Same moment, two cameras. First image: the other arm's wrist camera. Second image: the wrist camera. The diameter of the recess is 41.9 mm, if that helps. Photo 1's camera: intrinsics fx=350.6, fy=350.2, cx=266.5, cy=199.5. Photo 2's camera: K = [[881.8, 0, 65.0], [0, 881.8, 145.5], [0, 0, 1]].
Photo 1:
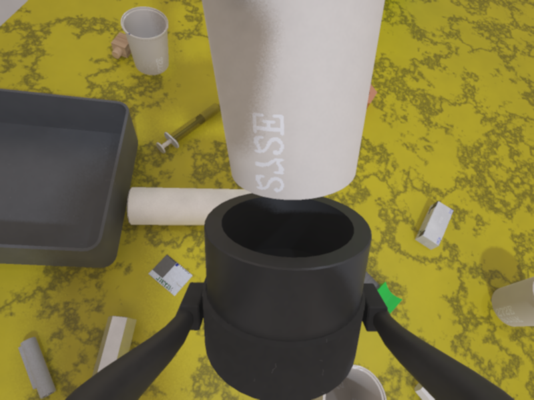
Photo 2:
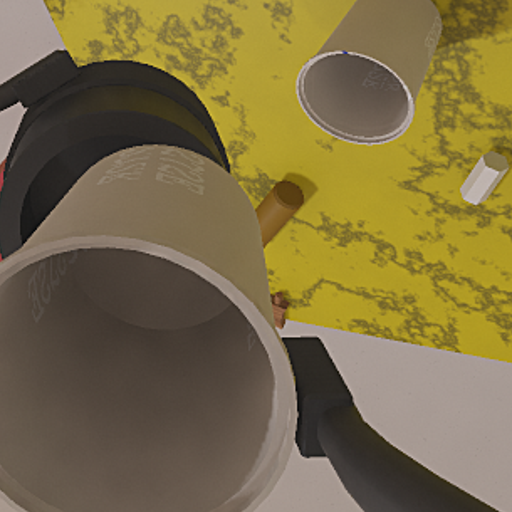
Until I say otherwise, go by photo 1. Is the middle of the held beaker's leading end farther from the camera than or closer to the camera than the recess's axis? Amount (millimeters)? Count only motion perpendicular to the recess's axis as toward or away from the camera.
8.9 mm farther

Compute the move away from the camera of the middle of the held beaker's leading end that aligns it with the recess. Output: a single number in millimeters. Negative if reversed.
-8.9

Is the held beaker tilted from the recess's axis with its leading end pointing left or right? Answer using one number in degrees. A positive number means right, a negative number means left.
+4

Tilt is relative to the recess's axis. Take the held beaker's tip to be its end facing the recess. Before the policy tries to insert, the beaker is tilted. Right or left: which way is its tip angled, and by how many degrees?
Right, 4 degrees
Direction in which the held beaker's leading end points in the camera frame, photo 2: [0.21, -0.29, 0.94]
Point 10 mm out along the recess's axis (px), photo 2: (116, 246)
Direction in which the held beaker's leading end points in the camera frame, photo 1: [0.04, 0.85, 0.52]
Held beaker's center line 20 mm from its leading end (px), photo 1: (292, 107)
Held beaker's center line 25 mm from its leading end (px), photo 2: (142, 297)
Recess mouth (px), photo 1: (287, 221)
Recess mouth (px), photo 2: (116, 228)
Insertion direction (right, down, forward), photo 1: [-0.03, 0.92, 0.40]
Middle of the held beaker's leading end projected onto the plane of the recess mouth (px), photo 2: (155, 213)
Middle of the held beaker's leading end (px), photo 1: (292, 167)

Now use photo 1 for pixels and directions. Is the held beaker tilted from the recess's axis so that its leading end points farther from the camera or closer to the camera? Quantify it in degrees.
8° farther

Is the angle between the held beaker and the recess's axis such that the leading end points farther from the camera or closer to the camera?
Farther
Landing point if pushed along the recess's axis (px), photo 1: (290, 209)
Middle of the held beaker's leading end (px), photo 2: (158, 241)
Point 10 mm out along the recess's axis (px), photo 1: (289, 192)
